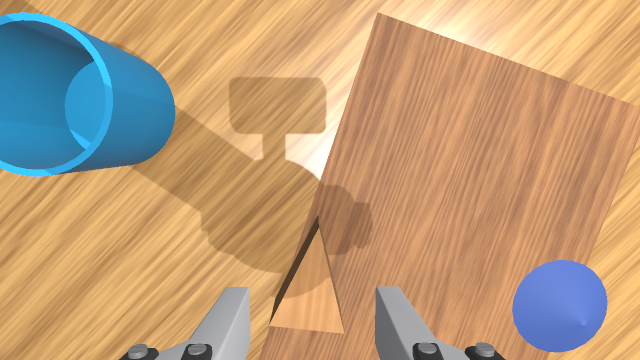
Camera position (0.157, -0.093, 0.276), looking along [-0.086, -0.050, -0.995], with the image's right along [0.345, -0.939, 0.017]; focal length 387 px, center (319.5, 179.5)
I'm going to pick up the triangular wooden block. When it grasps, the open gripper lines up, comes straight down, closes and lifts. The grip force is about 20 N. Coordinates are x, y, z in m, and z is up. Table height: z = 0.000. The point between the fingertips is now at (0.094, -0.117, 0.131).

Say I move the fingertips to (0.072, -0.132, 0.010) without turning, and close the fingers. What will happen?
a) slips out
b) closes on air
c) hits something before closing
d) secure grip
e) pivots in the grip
c
